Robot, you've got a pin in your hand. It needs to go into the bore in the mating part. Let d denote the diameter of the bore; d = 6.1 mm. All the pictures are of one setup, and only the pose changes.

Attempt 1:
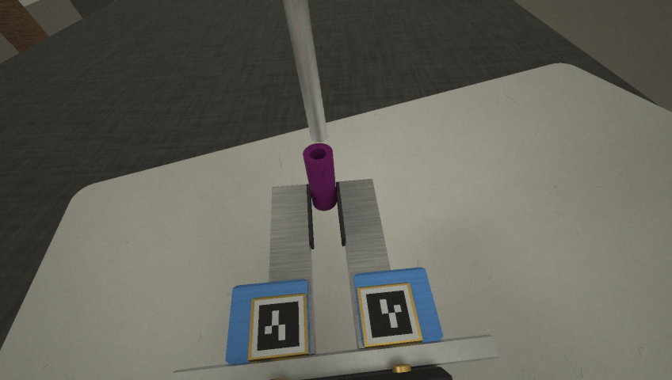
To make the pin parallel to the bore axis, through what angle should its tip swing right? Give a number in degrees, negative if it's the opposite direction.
-2.2
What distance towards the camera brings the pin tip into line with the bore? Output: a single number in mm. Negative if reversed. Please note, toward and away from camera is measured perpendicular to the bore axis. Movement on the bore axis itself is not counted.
0.3
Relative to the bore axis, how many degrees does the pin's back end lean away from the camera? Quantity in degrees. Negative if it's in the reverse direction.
4.5

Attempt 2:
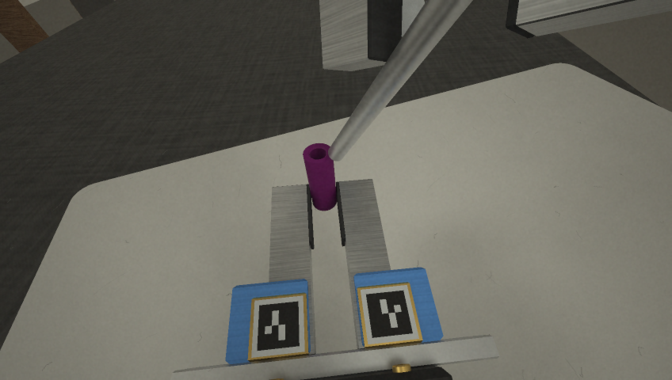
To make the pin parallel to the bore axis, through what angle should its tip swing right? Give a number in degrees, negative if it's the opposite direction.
19.7
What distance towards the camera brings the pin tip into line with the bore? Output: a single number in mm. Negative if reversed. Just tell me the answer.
-3.5
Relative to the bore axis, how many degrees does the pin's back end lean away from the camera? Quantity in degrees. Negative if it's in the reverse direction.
-23.7

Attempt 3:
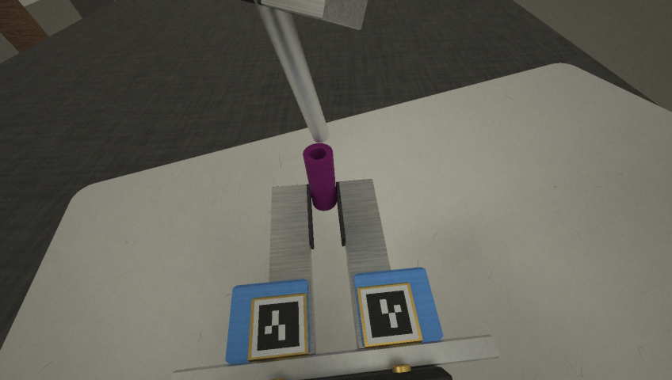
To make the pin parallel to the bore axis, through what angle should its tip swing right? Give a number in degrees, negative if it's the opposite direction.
-8.1
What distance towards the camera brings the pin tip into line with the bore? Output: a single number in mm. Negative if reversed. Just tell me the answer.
0.5
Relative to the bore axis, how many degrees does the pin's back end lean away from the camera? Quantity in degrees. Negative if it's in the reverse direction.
-17.5

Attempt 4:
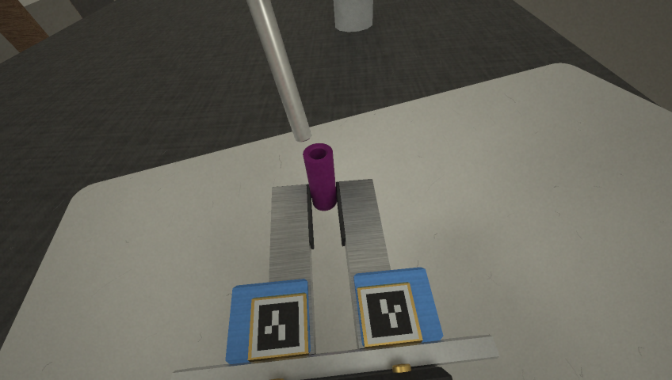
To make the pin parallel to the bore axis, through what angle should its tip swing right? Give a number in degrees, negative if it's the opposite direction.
-7.6
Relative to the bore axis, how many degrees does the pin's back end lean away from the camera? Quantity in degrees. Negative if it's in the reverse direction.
14.5
